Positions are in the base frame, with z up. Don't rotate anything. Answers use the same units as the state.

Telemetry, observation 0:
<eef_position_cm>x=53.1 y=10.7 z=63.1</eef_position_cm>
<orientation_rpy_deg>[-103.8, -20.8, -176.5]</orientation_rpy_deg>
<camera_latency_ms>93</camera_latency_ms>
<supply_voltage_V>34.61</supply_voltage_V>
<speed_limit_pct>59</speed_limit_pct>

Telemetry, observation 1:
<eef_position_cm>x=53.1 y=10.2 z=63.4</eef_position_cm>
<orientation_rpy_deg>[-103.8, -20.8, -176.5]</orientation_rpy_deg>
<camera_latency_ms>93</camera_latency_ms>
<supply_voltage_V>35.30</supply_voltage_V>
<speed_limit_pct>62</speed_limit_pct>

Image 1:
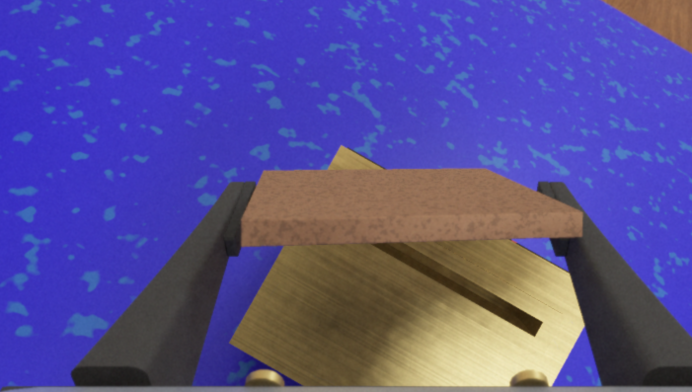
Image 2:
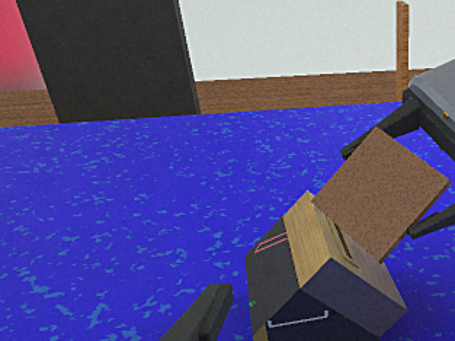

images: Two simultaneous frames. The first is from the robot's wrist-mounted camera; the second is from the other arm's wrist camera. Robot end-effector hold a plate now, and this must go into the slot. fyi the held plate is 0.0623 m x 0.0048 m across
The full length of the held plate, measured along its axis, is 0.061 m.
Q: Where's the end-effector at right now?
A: x=53.1 y=10.2 z=63.4

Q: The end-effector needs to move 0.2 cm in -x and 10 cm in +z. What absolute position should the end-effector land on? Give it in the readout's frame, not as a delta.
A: x=52.9 y=10.2 z=73.4
